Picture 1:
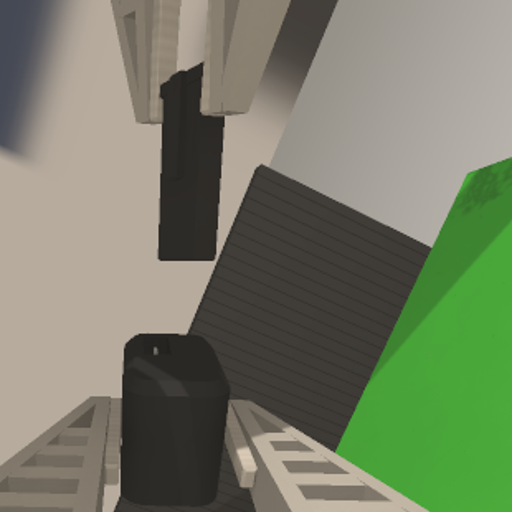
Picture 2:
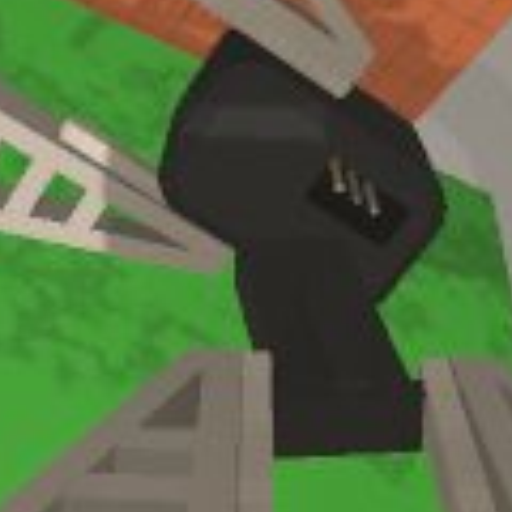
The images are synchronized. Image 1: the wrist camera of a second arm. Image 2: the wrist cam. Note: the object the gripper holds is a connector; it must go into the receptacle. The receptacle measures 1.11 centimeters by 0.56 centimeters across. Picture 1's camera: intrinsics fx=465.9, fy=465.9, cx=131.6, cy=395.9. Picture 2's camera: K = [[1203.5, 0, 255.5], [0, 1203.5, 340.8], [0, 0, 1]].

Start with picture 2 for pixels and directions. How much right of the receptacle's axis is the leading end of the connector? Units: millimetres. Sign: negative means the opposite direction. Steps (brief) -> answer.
Tip at [287, 259], receptacle at [358, 204]
Gap along the axis ≈ 18.8 mm
Pushed straight in, it lands at [284, 198]
Its miss has a component of 72.4 px left
Scale that way ≈ 8.92 px/mm
Offset = 72.4 / 8.92 = 8.1 mm
So: -8.1
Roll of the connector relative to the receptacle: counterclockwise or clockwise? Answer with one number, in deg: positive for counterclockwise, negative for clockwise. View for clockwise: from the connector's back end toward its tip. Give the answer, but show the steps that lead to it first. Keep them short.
Across its tip, its midline runs from [234, 260] to [339, 257]
Matched to the receptacle, that would run from [243, 234] to [329, 283]
So it's rolled about 32° counterclockwise
So: 32
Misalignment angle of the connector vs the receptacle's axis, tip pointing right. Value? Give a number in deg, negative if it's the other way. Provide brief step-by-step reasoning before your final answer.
Tip at [287, 259]
20 mm back along its center line: [327, 365]
If it were straight, that would be at [292, 347]
The difference has a component of 31.5 px right
At about 11.98 px/mm, that's 31.5 / 11.98 = 2.6 mm
Its back end leans asin(2.6 / 20) = 7° that way, so its tip points left
So: -7
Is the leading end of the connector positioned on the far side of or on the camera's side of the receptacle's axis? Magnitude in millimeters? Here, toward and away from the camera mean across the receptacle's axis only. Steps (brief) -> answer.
Picture 2: tip at [287, 259], receptacle at [358, 204]
Picture 1: tip at [185, 260], receptacle at [156, 345]
Let g be the gap along the axis, d the offset away from picture 2's camera, and s the offset to the right in picture 2
s ≈ -8.1 mm
In picture 2 it looks 3.6 mm out along the axis: 0.33 g + 0.94 d + 0.08 s = 3.6
In picture 1 it looks 15.4 mm out along the axis: 0.95 g + 0.24 d + 0.22 s = 15.4
Solving: g = 18.6 mm, d = -2.0 mm
So: 2.0 mm to the camera's side
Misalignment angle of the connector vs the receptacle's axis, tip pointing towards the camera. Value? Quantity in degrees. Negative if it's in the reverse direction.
7
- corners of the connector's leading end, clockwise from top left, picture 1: [157, 260], [193, 260], [215, 261], [178, 261]
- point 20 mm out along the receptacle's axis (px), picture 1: [161, 247]
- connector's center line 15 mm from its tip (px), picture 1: [189, 170]
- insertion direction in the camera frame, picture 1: [-0.03, 0.90, 0.43]
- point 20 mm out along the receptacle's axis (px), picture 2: [373, 270]
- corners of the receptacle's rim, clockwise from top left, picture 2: [332, 157], [412, 210], [382, 249], [303, 197]
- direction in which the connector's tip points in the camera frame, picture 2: [-0.14, -0.50, 0.85]
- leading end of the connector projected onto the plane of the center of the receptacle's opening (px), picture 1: [178, 357]
